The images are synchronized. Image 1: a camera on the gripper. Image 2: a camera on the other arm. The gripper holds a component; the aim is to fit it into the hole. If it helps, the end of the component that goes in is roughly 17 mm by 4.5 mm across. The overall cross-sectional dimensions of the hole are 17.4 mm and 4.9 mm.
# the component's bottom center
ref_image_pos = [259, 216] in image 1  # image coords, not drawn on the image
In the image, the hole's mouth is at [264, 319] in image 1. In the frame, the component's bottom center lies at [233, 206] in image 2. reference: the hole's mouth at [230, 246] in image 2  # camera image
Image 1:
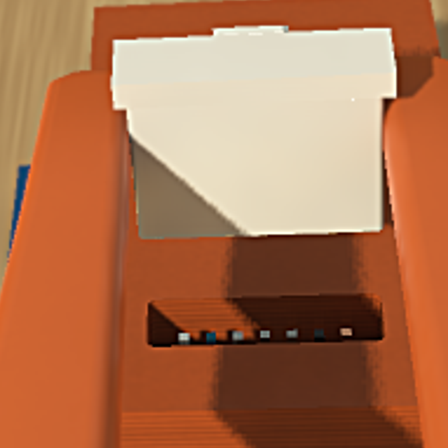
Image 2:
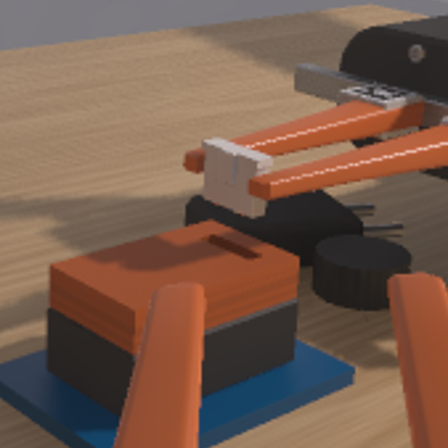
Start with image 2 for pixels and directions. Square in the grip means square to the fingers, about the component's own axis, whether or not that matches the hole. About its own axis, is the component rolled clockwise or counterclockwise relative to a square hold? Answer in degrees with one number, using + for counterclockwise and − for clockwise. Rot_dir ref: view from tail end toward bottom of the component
0
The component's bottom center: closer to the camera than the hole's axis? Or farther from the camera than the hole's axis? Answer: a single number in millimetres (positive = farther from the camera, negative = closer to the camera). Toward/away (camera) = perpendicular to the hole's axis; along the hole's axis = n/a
0.0
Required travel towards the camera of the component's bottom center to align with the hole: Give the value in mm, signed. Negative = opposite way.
0.0
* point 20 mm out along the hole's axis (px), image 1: [254, 108]
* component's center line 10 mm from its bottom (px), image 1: [254, 106]
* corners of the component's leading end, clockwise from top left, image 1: [140, 200], [378, 191], [383, 234], [138, 242]
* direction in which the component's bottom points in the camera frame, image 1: [0.11, 0.81, 0.58]
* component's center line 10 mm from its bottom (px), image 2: [236, 166]
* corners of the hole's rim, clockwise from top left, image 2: [198, 238], [213, 233], [264, 255], [249, 260]
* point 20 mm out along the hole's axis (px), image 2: [235, 167]
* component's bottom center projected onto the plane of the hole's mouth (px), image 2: [230, 246]
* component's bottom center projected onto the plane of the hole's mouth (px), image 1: [264, 319]
